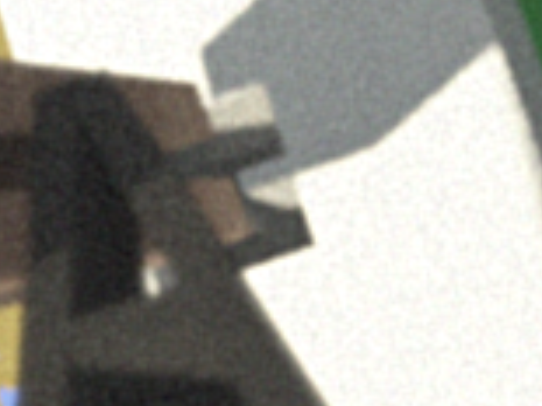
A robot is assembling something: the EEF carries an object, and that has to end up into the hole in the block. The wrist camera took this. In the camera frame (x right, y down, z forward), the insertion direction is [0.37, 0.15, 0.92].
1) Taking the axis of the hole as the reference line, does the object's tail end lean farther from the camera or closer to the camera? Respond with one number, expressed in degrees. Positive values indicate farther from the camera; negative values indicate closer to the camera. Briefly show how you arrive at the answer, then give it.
Tip at (150, 183)
30 mm back along its center line: (30, 191)
If it were straight, that would be at (0, 140)
The difference has a component of 42.0 px closer to the camera
At about 15.96 px/mm, that's 42.0 / 15.96 = 2.6 mm
Its tail end leans asin(2.6 / 30) = 5° that way, so its tip points farther from the camera
Final answer: -5
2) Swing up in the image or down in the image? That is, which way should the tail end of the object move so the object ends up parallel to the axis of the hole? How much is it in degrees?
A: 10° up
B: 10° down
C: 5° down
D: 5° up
D
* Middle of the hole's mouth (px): (211, 193)
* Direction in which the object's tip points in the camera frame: [0.31, 0.05, 0.95]
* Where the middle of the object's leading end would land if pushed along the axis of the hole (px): (201, 198)
